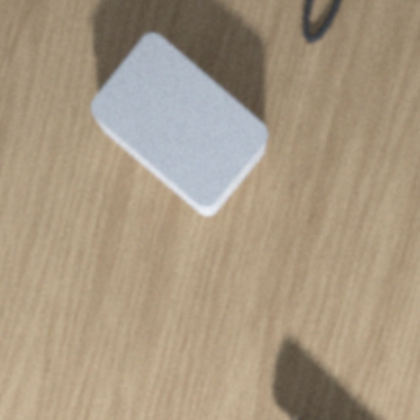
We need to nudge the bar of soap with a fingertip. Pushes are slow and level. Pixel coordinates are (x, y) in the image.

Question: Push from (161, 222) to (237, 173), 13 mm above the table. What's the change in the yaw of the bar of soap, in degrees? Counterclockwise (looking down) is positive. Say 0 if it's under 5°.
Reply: 37
